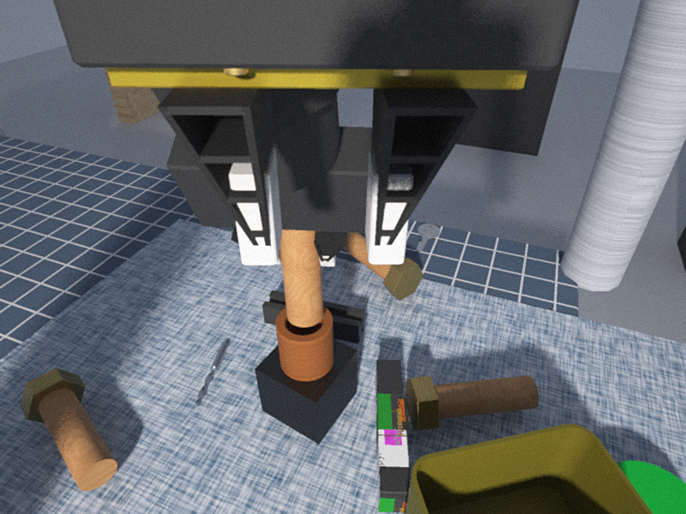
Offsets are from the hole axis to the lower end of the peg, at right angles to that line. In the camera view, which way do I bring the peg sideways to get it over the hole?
To the left
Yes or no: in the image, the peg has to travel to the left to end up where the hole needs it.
Yes
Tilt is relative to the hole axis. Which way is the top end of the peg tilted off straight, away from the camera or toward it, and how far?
Away from the camera, 3 degrees
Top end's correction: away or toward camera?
toward
